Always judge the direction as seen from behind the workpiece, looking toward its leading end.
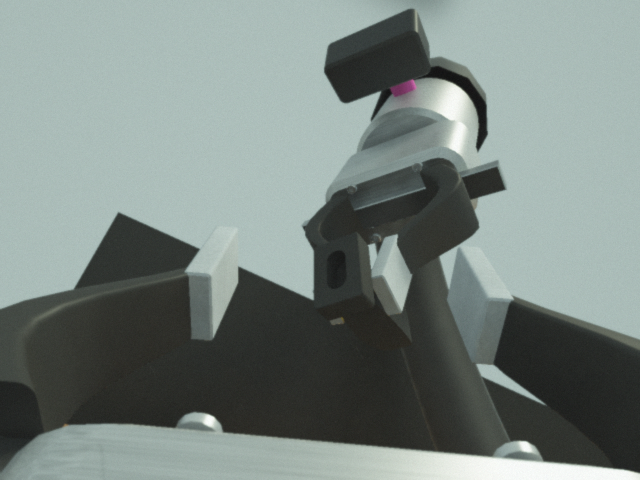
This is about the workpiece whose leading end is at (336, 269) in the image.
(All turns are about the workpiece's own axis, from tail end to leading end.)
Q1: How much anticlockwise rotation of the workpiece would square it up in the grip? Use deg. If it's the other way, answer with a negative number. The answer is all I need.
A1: 8
